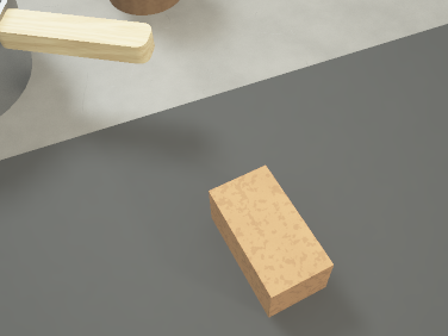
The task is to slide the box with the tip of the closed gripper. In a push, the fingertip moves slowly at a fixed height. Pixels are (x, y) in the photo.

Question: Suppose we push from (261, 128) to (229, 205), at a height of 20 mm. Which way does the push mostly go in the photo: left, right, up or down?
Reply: down

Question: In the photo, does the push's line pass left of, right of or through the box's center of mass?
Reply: Left of it

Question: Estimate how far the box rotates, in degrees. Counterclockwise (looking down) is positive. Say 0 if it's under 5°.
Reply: 20
